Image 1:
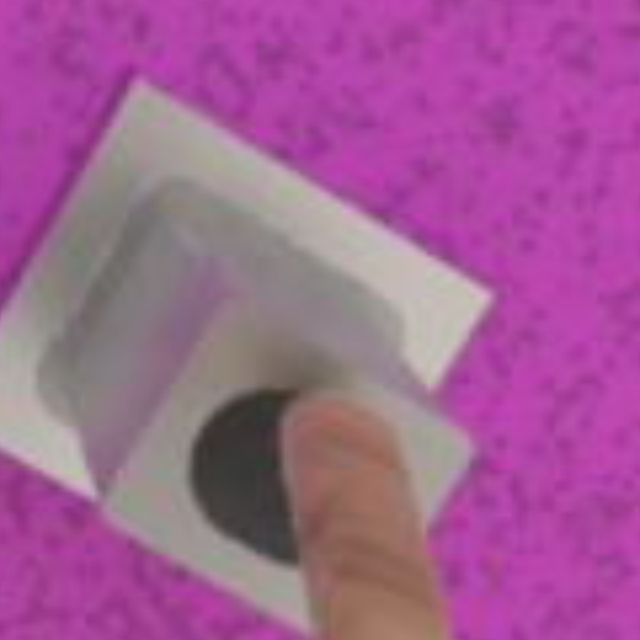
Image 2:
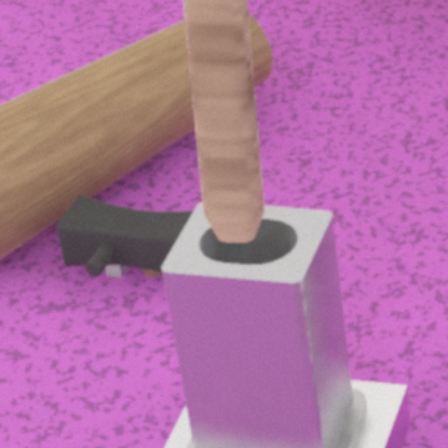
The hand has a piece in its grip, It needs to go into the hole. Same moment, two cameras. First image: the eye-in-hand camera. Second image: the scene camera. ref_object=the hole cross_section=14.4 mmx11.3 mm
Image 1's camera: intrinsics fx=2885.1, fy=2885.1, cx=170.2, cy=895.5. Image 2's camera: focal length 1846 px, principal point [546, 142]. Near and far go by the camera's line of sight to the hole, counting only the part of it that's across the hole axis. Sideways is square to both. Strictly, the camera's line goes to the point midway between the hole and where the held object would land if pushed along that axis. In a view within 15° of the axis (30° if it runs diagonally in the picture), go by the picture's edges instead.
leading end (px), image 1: [335, 417]
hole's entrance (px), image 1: [287, 479]
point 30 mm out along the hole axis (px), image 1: [361, 611]
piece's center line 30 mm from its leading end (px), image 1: [378, 616]
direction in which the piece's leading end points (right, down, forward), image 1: [-0.04, -0.53, 0.85]
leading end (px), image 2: [236, 237]
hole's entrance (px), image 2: [248, 240]
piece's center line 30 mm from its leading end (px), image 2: [218, 36]
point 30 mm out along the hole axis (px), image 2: [222, 62]
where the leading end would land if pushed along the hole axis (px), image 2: [240, 265]
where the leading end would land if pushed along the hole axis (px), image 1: [323, 399]
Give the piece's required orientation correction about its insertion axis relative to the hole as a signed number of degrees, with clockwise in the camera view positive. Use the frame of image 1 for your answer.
3°
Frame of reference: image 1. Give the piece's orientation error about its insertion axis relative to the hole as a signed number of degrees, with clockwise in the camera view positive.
-3°
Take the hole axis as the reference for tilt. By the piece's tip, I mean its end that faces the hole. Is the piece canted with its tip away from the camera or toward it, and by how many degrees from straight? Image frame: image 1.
Tip toward the camera, 5°
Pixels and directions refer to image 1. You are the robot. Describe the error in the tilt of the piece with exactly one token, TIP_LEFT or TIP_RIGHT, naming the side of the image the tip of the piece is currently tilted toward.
TIP_RIGHT
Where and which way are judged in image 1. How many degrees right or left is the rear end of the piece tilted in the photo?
8° left.
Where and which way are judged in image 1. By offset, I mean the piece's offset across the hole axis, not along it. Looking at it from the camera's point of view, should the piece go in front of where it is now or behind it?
behind
